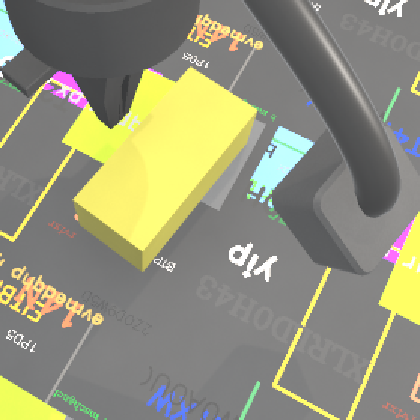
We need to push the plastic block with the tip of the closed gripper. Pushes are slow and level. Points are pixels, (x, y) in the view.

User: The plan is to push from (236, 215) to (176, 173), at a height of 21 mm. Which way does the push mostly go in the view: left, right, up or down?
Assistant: left

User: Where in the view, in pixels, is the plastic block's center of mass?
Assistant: (166, 168)

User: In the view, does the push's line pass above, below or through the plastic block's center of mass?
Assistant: Through it

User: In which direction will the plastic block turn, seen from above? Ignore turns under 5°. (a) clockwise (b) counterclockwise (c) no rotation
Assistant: c
